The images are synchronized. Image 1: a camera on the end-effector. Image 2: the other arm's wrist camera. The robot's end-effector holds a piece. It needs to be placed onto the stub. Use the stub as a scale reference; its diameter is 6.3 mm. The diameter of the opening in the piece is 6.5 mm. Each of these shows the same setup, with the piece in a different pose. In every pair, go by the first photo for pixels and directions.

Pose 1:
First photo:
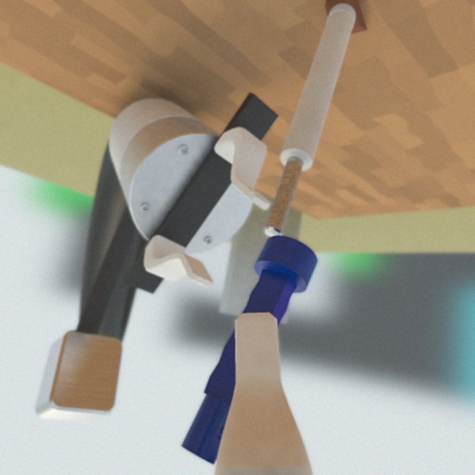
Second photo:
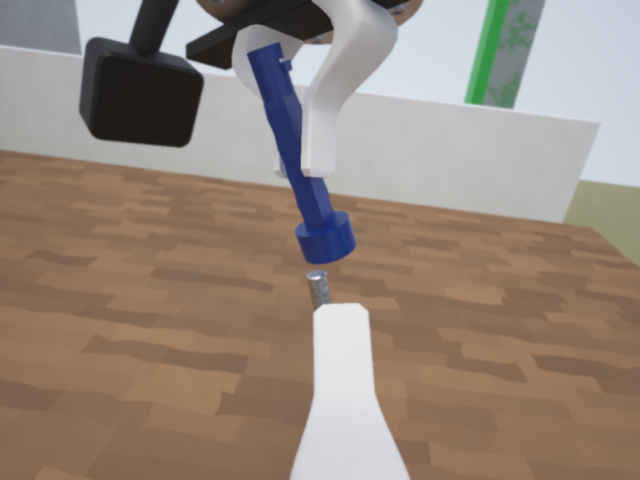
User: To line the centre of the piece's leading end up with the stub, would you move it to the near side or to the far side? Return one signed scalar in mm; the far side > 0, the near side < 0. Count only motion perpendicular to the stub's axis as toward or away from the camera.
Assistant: 0.6
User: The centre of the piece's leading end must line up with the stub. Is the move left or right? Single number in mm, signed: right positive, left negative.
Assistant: -7.7
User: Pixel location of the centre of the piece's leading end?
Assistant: [291, 251]
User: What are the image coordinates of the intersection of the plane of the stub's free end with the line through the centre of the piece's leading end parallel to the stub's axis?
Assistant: [295, 239]

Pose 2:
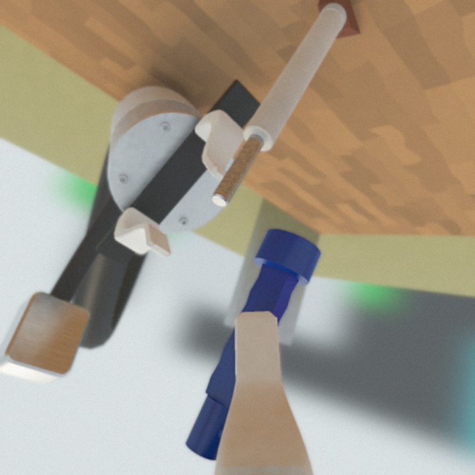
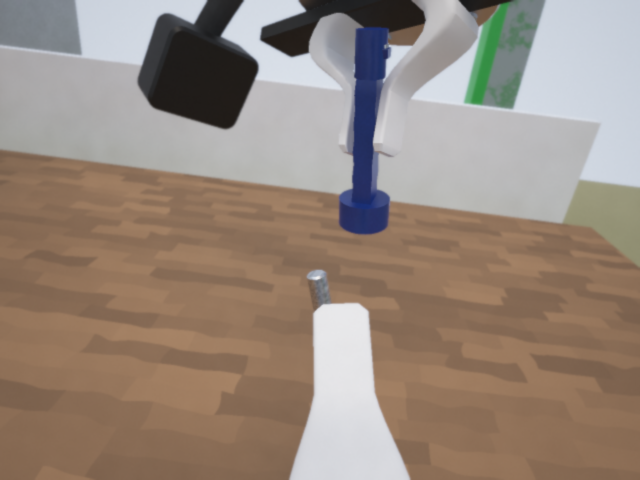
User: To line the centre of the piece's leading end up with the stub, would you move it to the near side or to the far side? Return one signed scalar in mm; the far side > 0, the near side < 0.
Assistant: 10.8
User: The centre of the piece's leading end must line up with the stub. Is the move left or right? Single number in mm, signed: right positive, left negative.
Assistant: -27.3
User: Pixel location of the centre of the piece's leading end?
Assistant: [293, 242]
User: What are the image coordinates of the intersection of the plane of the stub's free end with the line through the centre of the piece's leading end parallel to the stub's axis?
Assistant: [301, 226]

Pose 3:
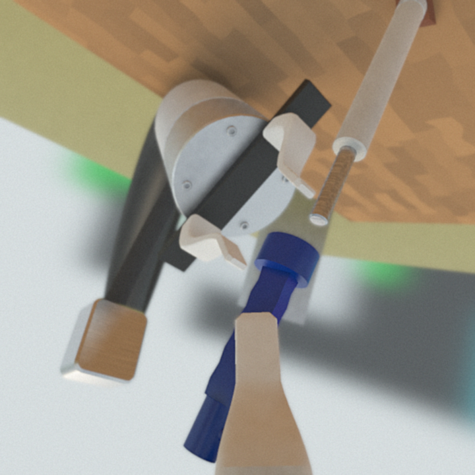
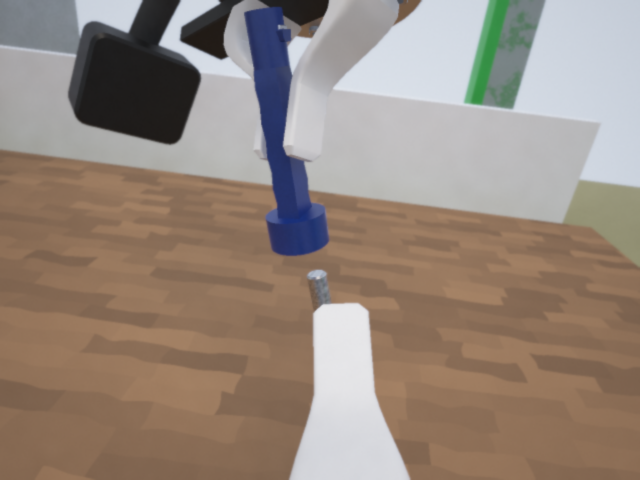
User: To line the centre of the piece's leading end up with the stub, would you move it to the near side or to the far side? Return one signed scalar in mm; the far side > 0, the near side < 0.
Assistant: -0.2
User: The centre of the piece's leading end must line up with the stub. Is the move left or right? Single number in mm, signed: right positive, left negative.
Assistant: 3.8
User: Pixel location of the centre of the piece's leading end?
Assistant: [292, 246]
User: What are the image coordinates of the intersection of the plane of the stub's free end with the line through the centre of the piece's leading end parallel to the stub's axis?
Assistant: [306, 216]

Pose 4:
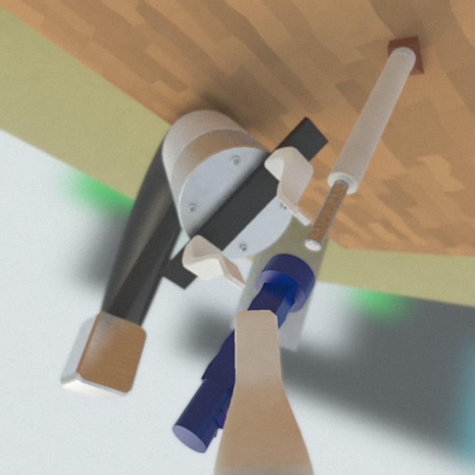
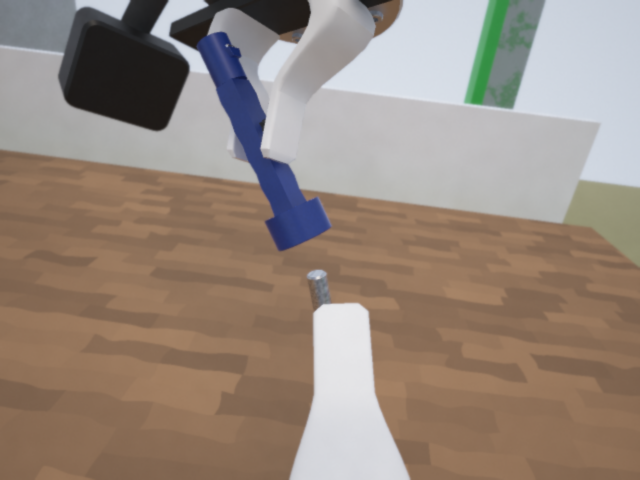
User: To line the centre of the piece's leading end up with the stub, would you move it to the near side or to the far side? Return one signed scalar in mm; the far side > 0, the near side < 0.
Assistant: -1.3
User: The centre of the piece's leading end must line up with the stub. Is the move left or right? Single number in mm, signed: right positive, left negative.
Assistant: 2.4
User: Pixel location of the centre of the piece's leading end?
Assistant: [290, 273]
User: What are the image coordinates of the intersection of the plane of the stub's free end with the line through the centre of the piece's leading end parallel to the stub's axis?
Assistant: [305, 245]

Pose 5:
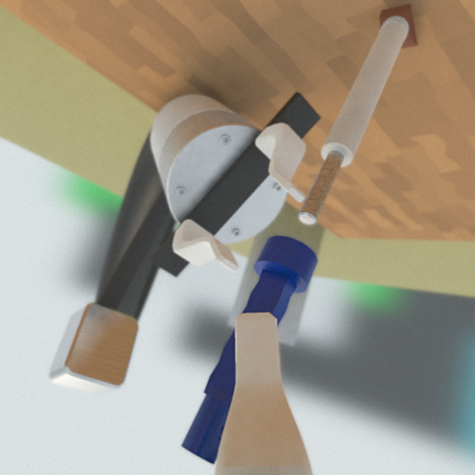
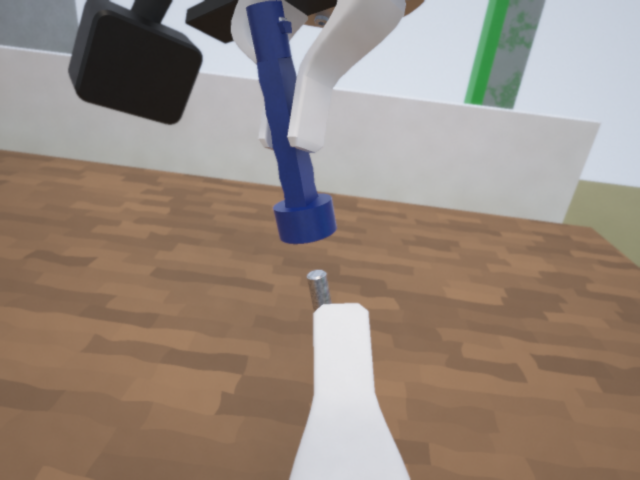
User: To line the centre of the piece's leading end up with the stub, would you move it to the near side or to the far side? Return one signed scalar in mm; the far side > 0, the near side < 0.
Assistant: 0.0
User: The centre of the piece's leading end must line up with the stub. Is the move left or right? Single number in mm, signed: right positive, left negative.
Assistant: 0.0
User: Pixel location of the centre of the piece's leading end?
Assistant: [291, 251]
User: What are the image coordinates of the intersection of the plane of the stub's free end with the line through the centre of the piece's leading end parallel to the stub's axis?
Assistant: [306, 219]
